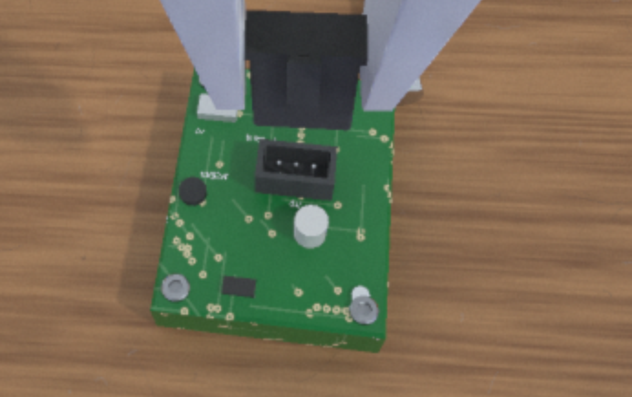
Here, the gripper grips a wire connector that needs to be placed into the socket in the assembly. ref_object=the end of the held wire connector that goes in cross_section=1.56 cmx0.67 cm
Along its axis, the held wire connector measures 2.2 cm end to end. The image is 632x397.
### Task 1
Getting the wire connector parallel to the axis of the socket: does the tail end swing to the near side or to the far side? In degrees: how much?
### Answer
0 degrees

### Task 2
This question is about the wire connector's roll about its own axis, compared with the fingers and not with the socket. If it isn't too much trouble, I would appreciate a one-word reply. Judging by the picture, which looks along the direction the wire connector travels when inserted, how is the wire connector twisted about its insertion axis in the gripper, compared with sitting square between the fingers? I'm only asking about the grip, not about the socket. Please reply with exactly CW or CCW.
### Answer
CW

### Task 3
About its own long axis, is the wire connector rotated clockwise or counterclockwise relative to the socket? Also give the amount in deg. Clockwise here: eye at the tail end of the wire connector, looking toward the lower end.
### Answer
3 degrees counterclockwise

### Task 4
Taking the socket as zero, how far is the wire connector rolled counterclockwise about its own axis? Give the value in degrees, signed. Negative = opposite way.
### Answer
3

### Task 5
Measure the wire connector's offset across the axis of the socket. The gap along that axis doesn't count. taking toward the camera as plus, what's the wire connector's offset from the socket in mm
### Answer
+20.9 mm
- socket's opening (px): [296, 161]
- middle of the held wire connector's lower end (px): [302, 110]
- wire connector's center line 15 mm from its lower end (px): [304, 60]
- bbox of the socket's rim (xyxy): [261, 144, 331, 178]
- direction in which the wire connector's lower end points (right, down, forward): [0.05, 0.49, 0.87]
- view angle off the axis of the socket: 26 degrees
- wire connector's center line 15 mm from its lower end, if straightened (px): [307, 60]
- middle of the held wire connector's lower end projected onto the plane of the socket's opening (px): [291, 243]
